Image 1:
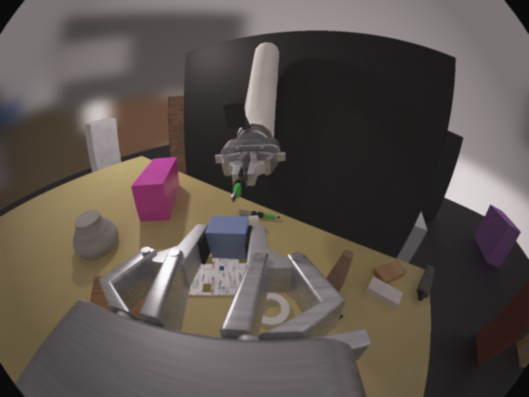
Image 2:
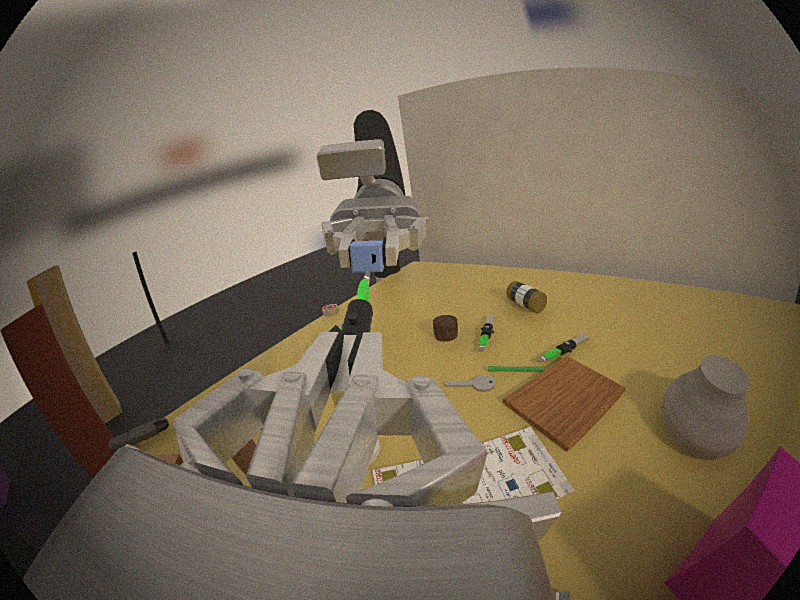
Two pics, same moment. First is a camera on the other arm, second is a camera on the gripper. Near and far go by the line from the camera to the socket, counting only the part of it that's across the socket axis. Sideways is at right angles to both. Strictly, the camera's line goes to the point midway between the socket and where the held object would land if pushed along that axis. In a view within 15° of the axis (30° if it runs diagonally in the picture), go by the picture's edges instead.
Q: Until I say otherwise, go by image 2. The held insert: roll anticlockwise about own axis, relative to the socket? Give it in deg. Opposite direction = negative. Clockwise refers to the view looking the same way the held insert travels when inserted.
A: -1
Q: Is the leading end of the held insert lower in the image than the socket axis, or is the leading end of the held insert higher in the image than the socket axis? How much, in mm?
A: 2.0 mm lower
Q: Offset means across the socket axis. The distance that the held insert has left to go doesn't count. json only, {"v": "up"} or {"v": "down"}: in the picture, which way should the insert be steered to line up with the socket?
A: {"v": "up"}
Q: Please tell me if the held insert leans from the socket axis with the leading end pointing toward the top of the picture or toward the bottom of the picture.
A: Up
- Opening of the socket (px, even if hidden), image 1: (223, 227)
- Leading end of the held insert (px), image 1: (232, 199)
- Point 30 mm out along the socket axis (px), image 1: (232, 201)
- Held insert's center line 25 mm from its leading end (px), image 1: (237, 189)
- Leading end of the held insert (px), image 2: (368, 274)
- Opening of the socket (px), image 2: (373, 258)
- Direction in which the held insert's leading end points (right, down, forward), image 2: [0.01, -0.54, 0.84]
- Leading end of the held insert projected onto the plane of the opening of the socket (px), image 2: (375, 261)
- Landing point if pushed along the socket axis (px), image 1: (222, 230)
